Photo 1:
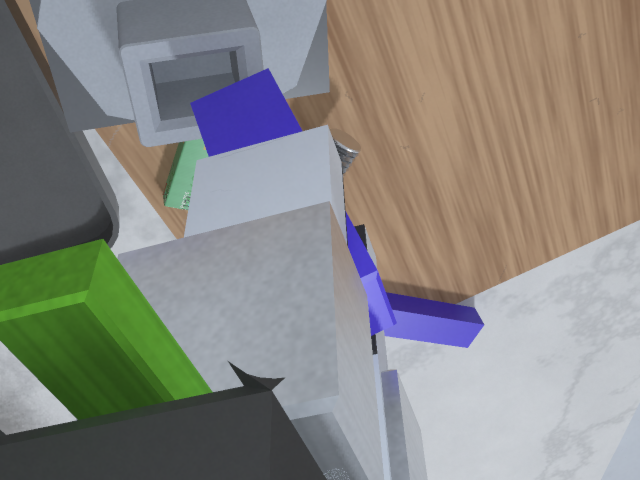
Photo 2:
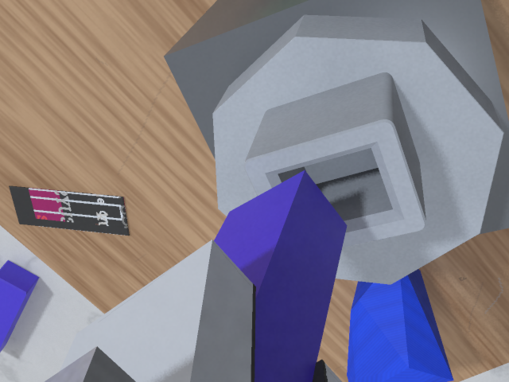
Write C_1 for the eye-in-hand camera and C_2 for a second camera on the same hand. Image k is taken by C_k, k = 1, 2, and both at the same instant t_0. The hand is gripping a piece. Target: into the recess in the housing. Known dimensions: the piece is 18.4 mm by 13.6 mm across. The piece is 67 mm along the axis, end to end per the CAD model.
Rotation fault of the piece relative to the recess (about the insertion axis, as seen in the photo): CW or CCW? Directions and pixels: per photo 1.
CCW

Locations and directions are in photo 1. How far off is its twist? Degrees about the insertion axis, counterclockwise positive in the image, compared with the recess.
+15

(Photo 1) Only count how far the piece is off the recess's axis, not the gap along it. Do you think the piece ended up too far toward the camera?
No

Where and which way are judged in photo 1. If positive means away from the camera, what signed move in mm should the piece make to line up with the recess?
-3.1 mm

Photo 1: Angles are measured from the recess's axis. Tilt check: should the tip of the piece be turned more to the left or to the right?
right

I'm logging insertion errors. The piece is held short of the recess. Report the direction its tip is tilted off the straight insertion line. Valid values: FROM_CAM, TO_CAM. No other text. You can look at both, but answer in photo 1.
TO_CAM

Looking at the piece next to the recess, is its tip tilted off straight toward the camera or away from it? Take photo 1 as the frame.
Its tip is tilted off toward the camera.

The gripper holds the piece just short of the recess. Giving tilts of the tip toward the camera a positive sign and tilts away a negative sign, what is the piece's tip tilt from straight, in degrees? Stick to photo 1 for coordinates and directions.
+2°

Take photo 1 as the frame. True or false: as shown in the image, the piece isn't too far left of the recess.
True

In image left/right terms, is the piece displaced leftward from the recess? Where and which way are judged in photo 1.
No
